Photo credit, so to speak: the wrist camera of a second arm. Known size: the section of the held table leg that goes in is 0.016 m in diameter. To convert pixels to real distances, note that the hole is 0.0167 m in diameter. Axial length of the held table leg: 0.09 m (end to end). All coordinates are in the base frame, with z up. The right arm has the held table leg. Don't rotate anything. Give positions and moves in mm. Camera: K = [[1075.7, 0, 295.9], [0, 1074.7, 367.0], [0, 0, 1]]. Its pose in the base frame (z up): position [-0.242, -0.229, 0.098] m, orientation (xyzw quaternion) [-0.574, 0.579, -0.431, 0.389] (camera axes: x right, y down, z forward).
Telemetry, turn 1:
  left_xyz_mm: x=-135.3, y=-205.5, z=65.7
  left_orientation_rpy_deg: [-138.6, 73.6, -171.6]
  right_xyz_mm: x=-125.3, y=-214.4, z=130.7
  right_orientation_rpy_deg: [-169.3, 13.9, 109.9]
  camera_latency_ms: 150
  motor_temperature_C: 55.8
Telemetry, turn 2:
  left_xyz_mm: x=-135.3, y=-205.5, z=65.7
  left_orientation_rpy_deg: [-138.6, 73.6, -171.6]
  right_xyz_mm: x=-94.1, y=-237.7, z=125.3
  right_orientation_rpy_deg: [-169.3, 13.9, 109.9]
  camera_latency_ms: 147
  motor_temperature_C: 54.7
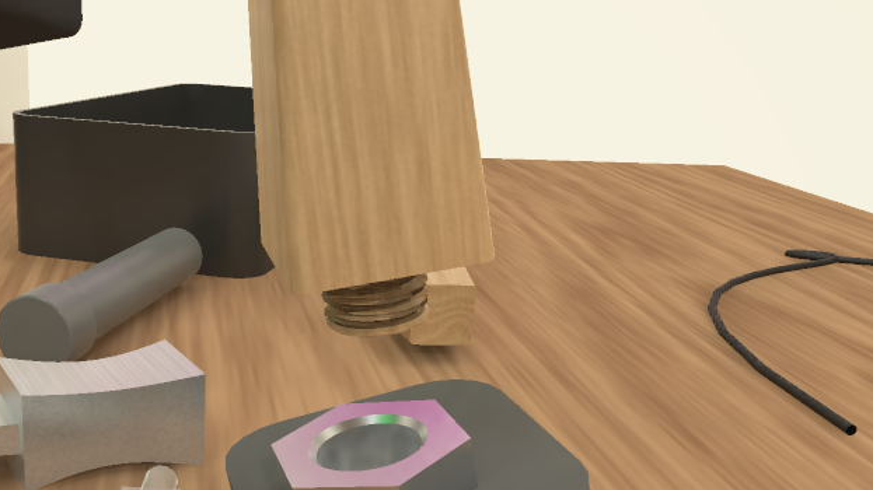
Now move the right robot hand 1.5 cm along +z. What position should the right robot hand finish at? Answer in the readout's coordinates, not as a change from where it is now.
x=-94.1, y=-237.7, z=140.3
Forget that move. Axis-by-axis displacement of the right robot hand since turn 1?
x=31.2, y=-23.3, z=-5.4
